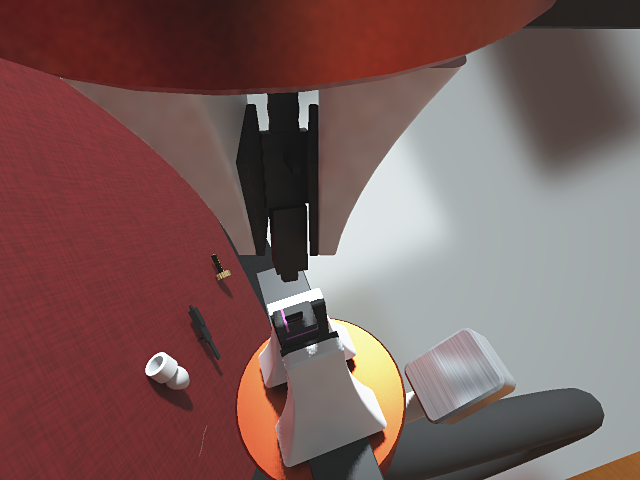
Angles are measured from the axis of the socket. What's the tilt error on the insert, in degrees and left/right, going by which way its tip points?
10° left

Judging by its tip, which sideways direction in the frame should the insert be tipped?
Right

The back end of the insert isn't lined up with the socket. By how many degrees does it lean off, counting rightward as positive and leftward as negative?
+10°

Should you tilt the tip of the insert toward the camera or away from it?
away

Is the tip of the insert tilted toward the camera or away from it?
toward

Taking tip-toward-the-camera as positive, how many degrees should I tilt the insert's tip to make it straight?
-13 degrees

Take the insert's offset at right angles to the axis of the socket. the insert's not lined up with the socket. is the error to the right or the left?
to the right

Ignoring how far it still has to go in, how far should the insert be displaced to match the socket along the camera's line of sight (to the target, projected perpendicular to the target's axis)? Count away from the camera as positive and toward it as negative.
-3 mm

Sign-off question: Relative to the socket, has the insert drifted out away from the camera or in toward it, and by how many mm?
Out away from the camera, 3 mm

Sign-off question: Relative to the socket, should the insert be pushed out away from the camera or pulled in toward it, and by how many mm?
In toward the camera, 3 mm
